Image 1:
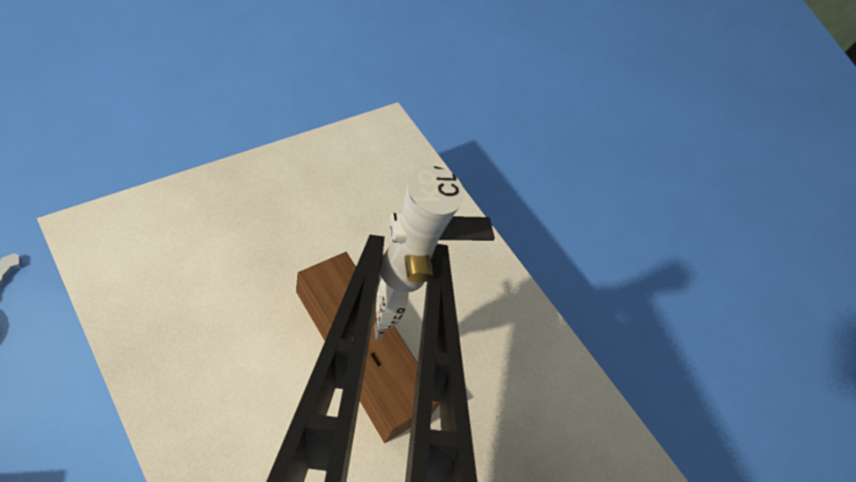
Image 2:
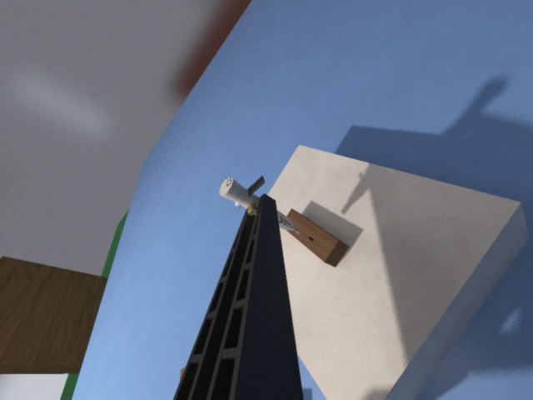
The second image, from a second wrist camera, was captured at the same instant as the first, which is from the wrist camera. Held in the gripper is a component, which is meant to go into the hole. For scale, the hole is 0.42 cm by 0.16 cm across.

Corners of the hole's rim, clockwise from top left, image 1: (370, 354), (375, 351), (383, 364), (378, 367)

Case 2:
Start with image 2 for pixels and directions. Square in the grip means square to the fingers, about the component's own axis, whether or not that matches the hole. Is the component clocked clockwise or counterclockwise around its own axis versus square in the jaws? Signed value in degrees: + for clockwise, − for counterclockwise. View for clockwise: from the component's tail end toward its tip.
-14.3
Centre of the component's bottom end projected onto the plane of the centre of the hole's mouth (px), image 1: (371, 349)

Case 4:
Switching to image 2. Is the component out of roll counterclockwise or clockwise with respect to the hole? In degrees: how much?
Clockwise, 25.1 degrees
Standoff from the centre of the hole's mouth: 10.5 mm

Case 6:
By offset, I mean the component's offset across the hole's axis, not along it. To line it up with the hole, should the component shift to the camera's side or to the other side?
the camera's side

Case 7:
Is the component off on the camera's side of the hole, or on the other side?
the other side
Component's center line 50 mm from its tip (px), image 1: (423, 219)
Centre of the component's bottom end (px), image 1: (377, 333)
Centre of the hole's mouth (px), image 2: (311, 238)
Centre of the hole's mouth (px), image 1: (376, 359)
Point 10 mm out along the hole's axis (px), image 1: (382, 344)

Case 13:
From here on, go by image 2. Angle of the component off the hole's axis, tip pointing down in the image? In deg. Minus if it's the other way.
2.7

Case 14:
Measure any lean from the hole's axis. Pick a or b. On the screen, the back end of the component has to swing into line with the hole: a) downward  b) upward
a
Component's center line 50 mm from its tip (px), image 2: (240, 194)
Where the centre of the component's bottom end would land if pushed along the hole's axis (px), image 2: (308, 236)
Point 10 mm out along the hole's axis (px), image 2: (301, 233)
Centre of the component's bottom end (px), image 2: (298, 231)

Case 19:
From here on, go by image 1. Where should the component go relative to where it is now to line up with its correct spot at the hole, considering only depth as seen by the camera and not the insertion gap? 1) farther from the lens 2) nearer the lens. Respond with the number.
2
